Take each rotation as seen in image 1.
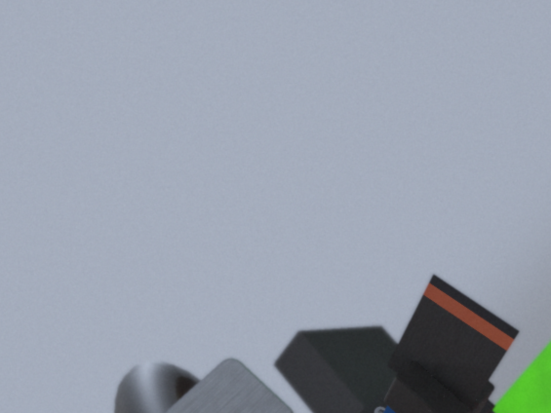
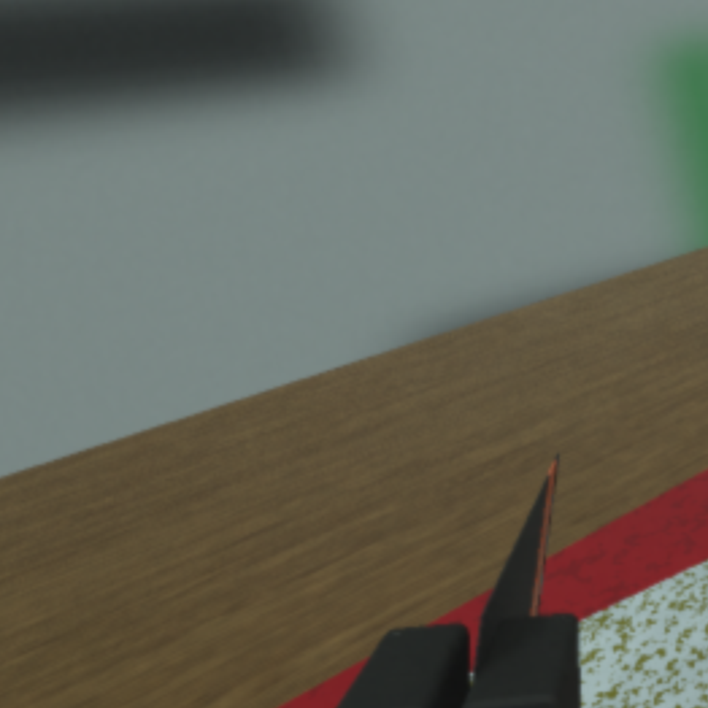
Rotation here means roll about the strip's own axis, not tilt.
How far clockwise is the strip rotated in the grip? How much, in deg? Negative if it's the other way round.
-9
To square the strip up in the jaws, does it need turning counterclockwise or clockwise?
clockwise
